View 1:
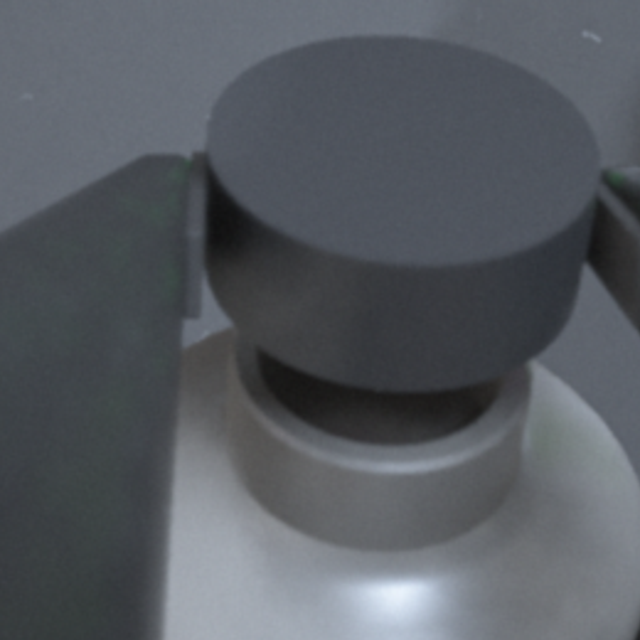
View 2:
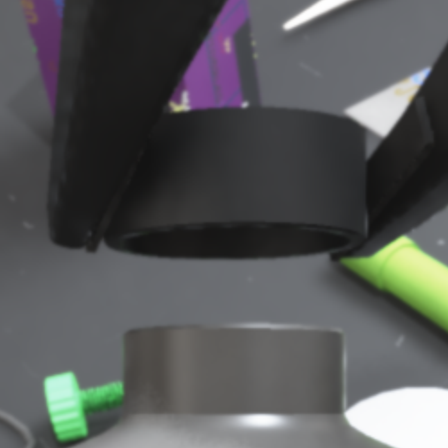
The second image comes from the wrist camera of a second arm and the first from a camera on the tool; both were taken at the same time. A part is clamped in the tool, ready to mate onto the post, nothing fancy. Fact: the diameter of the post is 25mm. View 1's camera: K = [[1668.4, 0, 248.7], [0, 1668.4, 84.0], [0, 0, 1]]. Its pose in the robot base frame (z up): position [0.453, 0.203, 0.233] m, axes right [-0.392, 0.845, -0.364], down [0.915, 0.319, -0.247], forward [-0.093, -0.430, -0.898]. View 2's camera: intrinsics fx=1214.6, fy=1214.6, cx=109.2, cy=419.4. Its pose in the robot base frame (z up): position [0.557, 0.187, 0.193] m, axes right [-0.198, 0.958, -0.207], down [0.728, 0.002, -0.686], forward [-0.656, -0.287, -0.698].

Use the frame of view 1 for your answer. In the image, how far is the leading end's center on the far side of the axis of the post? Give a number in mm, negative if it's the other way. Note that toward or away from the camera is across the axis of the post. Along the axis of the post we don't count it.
0
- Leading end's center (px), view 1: [389, 262]
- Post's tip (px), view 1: [380, 355]
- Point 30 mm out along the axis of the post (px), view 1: [411, 46]
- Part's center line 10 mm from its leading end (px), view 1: [400, 159]
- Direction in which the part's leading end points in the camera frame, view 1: [-0.03, 0.83, 0.55]
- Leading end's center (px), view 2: [233, 244]
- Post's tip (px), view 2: [233, 331]
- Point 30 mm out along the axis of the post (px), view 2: [233, 66]
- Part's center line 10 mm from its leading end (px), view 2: [233, 156]
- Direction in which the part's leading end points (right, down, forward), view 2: [0.00, 1.00, 0.01]
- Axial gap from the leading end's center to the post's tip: 10 mm
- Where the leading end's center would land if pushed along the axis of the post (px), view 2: [233, 331]
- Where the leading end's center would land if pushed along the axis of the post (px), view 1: [380, 355]
